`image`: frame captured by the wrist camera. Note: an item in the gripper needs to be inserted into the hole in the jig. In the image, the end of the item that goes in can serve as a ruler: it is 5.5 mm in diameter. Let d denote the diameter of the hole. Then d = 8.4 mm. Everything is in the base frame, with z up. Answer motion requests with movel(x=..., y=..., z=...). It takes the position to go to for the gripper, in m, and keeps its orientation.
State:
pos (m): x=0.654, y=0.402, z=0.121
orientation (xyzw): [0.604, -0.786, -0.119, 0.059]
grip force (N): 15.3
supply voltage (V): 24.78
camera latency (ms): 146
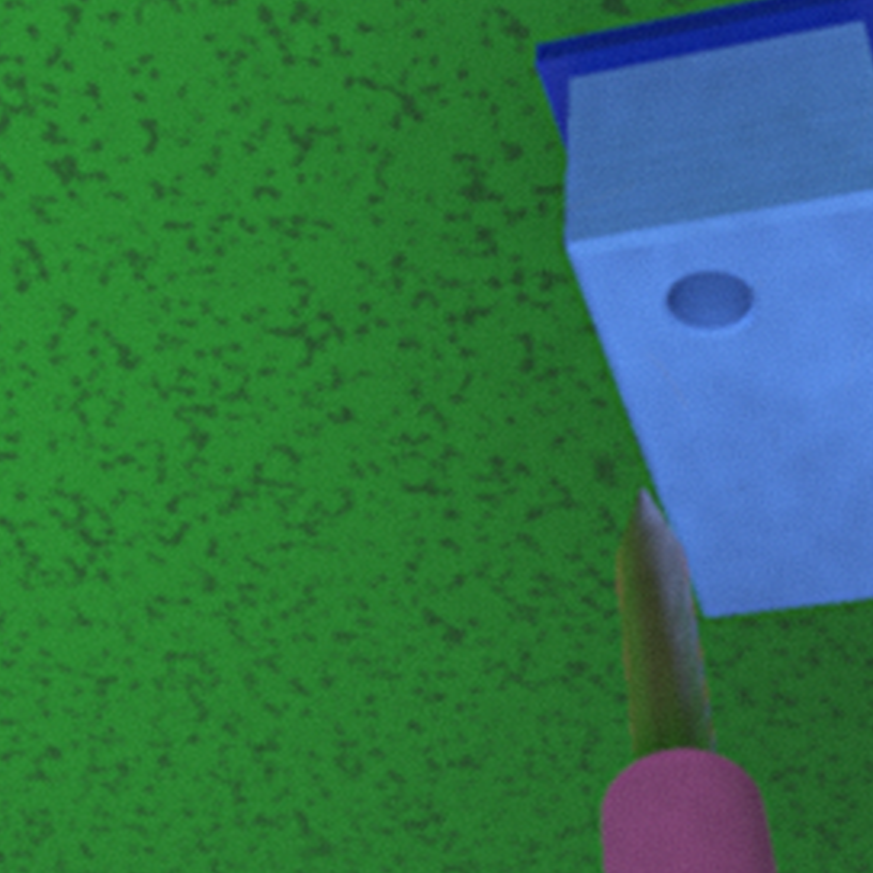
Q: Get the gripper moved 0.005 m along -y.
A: movel(x=0.654, y=0.397, z=0.121)

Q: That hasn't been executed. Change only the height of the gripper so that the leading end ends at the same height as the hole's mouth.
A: movel(x=0.654, y=0.402, z=0.096)
